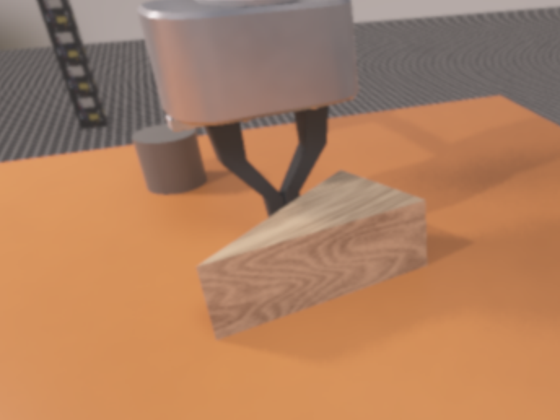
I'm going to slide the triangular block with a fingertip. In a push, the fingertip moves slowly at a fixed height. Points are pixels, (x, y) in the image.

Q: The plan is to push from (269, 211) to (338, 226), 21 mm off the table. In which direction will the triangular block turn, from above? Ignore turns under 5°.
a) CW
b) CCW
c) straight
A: a
